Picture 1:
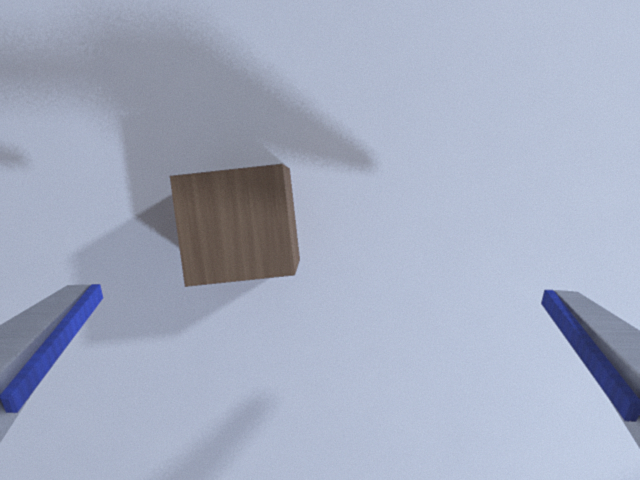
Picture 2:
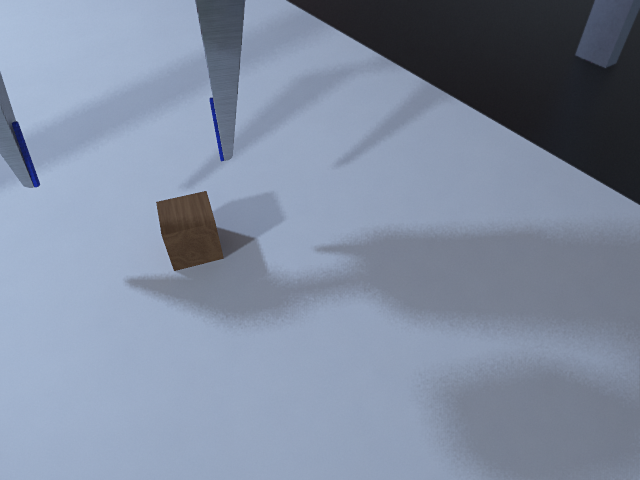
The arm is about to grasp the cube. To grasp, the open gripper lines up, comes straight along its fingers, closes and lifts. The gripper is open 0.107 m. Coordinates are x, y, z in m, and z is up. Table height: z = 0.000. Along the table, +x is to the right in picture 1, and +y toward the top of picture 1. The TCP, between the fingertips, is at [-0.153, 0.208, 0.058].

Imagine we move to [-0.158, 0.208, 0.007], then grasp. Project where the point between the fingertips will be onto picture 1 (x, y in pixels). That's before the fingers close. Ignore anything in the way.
[307, 262]

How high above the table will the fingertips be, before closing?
0.007 m

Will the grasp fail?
Yes
